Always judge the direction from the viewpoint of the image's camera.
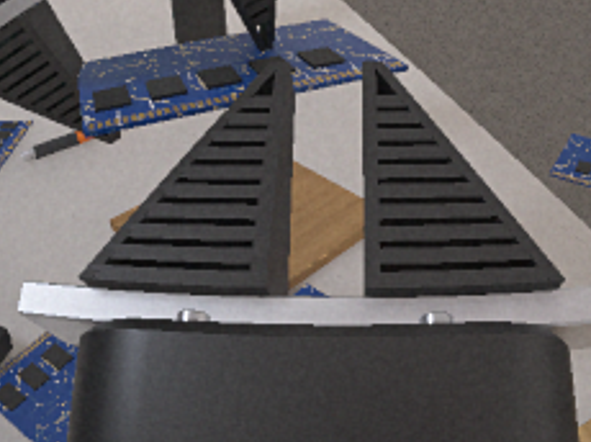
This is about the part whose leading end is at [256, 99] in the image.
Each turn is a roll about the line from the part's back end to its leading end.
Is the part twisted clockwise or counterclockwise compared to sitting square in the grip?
Clockwise
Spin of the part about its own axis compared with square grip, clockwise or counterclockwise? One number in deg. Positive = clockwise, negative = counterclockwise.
24
